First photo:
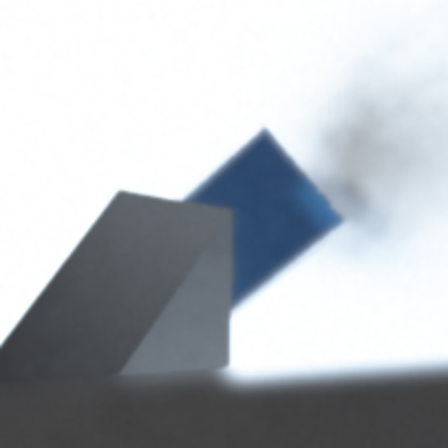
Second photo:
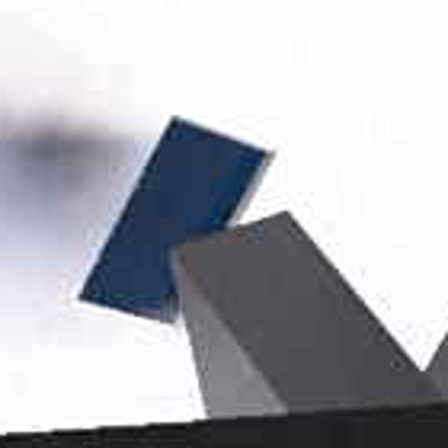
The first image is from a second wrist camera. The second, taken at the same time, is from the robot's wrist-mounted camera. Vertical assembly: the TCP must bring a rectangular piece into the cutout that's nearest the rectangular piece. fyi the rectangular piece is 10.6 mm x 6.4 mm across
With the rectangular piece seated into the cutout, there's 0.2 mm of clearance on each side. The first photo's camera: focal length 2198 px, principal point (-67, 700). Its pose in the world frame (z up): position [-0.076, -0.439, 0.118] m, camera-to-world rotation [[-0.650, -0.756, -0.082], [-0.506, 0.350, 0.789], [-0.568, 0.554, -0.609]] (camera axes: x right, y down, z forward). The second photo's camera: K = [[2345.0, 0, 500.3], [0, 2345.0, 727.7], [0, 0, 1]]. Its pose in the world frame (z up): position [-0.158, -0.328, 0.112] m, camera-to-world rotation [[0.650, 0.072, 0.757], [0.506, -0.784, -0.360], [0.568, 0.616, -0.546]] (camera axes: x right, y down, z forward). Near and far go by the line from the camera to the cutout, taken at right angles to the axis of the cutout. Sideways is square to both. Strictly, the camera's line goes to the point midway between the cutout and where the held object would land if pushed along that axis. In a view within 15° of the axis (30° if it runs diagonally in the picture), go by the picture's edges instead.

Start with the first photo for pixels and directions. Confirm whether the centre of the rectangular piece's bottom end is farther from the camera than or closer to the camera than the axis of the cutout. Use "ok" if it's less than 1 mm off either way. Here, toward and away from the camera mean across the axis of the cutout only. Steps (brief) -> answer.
The first photo: tip at (178, 279), cutout at (238, 229)
The second photo: tip at (242, 313), cutout at (175, 229)
Let g be the gap along the axis, d the offset away from the first photo's camera, and s the offset downward in the first photo
s ≈ -0.1 mm
In the first photo it looks 4.1 mm out along the axis: 0.62 g + 0.78 d = 4.1
In the second photo it looks 5.3 mm out along the axis: 0.68 g - 0.28 d - 0.68 s = 5.3
Solving: g = 7.4 mm, d = -0.6 mm
=> ok

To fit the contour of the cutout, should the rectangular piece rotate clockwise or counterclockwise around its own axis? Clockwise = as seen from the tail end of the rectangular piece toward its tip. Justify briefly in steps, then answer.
Across its tip, its midline runs from (123, 267) to (234, 290)
Matched to the cutout, that would run from (136, 238) to (220, 320)
So it's rolled about 41° counterclockwise
=> Clockwise

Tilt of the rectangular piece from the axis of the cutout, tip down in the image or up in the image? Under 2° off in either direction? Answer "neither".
Up

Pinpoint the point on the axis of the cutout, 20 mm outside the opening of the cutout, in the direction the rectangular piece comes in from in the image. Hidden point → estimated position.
(47, 395)

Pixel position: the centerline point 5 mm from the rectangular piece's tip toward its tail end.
(142, 331)

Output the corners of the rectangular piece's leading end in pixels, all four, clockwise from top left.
(121, 183), (236, 205), (233, 370), (125, 346)

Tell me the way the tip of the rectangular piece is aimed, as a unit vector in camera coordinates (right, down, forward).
[0.45, -0.66, 0.60]

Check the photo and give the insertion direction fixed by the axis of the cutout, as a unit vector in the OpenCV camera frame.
[0.57, -0.55, 0.61]

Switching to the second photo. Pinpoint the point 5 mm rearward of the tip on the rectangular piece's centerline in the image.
(280, 363)

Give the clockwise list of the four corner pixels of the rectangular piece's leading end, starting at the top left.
(165, 245), (284, 204), (314, 376), (203, 416)

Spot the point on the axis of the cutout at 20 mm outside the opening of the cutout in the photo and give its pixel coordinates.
(380, 437)

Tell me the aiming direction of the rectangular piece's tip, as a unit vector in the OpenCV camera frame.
[-0.45, -0.61, 0.66]

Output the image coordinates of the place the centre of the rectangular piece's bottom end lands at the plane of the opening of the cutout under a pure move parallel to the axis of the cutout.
(171, 240)

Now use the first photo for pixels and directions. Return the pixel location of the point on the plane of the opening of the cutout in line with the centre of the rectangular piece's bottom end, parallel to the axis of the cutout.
(245, 221)

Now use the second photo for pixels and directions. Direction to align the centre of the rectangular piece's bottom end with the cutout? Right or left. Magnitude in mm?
Right, 0.6 mm
